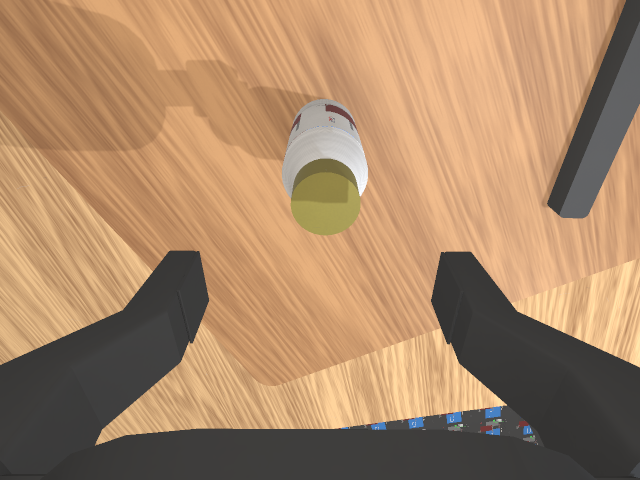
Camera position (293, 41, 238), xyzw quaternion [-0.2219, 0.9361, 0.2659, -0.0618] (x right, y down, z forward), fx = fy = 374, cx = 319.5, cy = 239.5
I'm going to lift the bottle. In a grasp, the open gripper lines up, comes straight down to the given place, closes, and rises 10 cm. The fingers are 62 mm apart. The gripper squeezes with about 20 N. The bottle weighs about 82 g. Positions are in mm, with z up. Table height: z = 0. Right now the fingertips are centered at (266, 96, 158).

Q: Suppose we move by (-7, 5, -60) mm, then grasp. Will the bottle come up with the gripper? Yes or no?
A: Yes

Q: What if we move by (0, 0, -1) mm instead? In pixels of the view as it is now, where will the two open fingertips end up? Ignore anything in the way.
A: (206, 273) and (434, 274)

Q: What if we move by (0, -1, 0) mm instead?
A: (205, 274) and (437, 275)

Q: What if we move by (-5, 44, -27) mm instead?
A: (200, 319) and (360, 320)

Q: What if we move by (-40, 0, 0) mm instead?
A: (335, 325) and (546, 326)

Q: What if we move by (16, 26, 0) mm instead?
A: (123, 319) and (336, 320)

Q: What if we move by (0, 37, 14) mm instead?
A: (152, 400) and (370, 400)

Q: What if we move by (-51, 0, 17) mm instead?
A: (374, 387) and (612, 387)

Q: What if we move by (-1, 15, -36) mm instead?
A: (221, 246) and (388, 246)
